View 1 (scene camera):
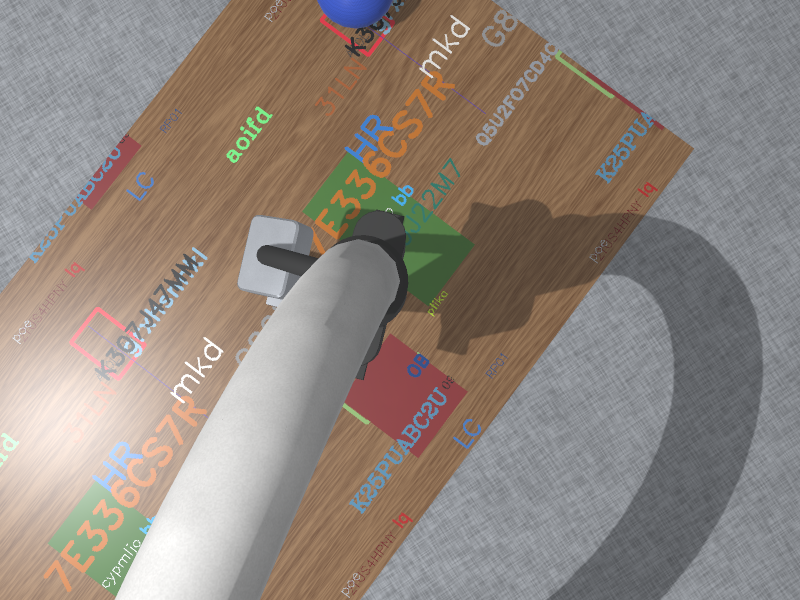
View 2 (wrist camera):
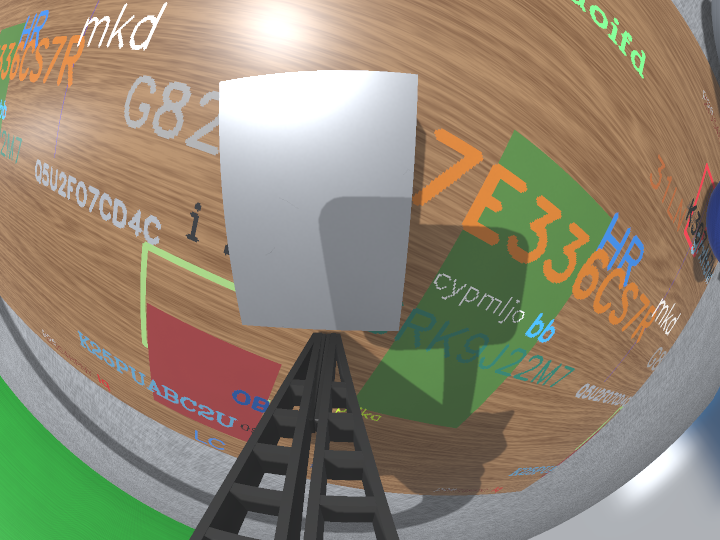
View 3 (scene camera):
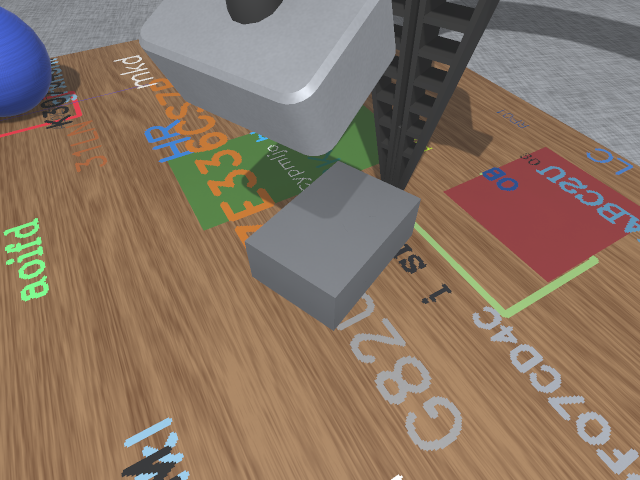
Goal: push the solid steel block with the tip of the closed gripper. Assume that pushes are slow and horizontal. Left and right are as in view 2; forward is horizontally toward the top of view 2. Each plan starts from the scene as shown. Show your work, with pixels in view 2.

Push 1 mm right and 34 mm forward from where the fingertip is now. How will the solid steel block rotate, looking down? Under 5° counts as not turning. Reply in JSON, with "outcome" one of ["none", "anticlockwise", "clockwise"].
Center of mass: (319, 202)
Path: (326, 340) to (324, 253)
The line of the push goes through the center of mass.
That leaves almost no lever to turn it.
Answer: {"outcome": "none"}

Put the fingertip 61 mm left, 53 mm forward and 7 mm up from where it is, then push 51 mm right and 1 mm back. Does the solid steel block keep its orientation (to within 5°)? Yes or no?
Center of mass: (319, 202)
Path: (140, 212) to (279, 204)
The line of the push goes through the center of mass.
That leaves almost no lever to turn it.
Answer: Yes

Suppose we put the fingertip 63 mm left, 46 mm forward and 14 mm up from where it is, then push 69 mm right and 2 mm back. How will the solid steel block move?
Center of mass: (319, 202)
Path: (129, 238) to (337, 236)
Looking along the push, its line passes 7 mm right of the center of mass.
Pushing on the right turns it counterclockwise.
Answer: It slides, and turns counterclockwise by about 20° (seen from above).

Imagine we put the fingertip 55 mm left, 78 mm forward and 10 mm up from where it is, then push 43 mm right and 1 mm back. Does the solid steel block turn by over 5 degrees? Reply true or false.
Center of mass: (319, 202)
Path: (140, 134) to (267, 111)
Looking along the push, its line passes 25 mm left of the center of mass.
Pushing on the left turns it clockwise.
Answer: true

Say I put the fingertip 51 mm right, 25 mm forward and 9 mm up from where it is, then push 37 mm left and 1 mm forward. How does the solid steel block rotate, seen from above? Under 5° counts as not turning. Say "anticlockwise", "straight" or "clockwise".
Center of mass: (319, 202)
Path: (483, 292) to (367, 290)
Looking along the push, its line passes 25 mm left of the center of mass.
Pushing on the left turns it clockwise.
Answer: clockwise

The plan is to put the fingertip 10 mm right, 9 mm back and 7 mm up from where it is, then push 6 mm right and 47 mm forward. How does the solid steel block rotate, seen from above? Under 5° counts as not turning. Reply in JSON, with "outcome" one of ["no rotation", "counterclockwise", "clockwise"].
Center of mass: (319, 202)
Path: (354, 370) to (374, 250)
Looking along the push, its line passes 17 mm right of the center of mass.
Pushing on the right turns it counterclockwise.
Answer: {"outcome": "counterclockwise"}
